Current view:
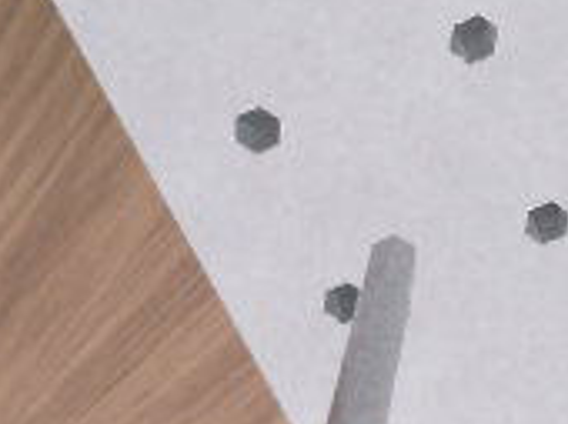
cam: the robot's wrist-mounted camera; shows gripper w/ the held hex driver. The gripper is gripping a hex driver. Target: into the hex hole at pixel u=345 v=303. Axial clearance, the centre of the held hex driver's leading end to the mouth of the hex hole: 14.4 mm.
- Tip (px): (394, 255)
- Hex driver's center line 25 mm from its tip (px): (365, 384)
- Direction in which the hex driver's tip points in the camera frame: [0.13, -0.55, 0.82]
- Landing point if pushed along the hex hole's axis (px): (382, 192)
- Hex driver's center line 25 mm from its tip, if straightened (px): (420, 387)
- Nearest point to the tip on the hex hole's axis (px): (354, 370)
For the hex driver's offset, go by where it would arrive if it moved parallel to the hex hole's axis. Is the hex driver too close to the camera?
Yes.
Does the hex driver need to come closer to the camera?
No.
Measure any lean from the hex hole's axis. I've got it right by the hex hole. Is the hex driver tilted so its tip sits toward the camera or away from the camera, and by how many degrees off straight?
Tip away from the camera, 2°
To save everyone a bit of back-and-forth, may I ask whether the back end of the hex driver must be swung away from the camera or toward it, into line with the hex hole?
Away
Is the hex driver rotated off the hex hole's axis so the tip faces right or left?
Right
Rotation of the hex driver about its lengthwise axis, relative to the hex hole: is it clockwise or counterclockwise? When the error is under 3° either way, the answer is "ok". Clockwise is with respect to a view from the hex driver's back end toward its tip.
Counterclockwise
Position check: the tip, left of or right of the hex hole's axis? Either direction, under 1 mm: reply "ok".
Right
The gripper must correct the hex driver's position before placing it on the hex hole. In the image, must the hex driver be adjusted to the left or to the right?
To the left
